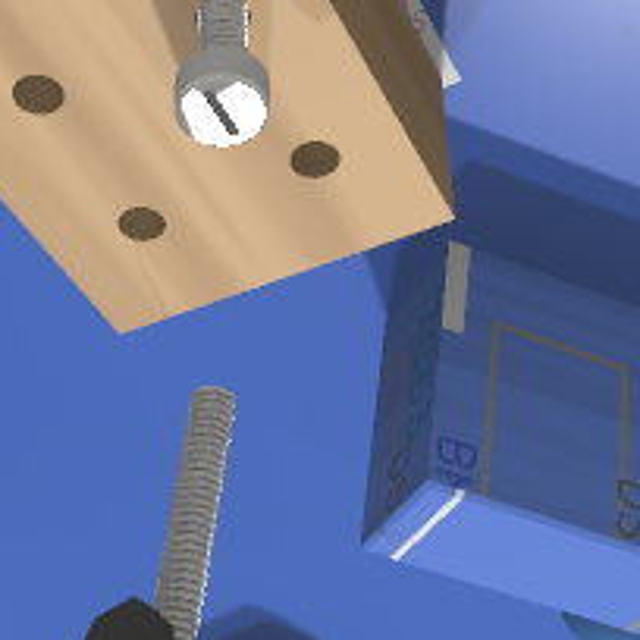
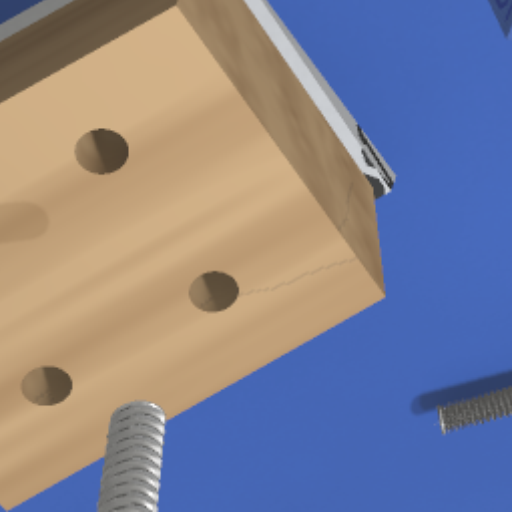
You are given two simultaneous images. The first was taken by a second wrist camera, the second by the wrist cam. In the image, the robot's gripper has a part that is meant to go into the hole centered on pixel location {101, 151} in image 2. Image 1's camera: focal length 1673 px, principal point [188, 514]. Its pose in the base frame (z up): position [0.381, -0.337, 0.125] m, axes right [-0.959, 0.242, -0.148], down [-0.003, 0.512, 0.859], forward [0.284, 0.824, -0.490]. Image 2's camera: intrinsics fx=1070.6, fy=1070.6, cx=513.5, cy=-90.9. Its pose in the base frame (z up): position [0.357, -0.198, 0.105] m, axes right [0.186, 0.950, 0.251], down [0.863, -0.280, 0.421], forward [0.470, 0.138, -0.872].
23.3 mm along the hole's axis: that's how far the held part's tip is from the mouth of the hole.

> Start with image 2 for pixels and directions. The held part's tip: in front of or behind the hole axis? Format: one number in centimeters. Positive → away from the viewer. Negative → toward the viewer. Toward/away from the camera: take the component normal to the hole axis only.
0.69
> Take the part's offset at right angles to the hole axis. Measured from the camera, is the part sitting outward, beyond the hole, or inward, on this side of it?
Outward
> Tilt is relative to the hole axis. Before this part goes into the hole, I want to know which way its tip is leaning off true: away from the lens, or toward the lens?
Toward the lens
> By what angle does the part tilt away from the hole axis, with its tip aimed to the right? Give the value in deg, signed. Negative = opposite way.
-3.7
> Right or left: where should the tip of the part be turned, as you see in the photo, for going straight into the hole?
right
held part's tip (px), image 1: [213, 398]
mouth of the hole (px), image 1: [314, 159]
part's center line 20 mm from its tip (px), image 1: [178, 598]
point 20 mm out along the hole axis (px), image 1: [320, 328]
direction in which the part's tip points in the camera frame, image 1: [0.15, -0.84, 0.53]
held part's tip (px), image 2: [138, 418]
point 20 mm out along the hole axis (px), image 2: [53, 294]
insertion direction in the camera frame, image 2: [-0.19, -0.30, 0.93]
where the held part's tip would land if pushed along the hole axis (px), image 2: [173, 231]
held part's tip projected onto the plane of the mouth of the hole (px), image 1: [216, 201]
